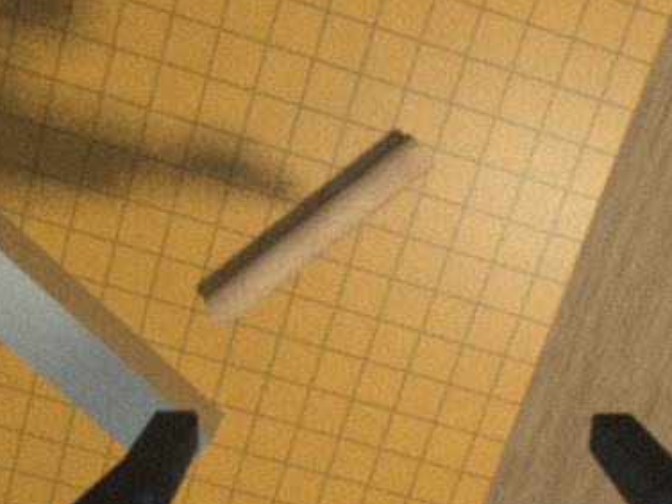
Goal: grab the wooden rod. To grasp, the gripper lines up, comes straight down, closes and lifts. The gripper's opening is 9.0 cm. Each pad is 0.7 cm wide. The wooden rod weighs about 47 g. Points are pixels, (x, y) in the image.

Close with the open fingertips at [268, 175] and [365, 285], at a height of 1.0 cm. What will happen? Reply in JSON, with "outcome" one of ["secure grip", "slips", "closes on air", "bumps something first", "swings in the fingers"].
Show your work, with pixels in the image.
Way in: clear.
The fingers overlap it by 1.5 cm from their tips.
Width at the pads: 2.4 cm
Once gripped, the pads press on it head-on.
Weight: about 47 g
Center of mass: [318, 231], 0.1 cm horizontally from the middle of where it's gripped
The pads can hold that.
Answer: {"outcome": "secure grip"}
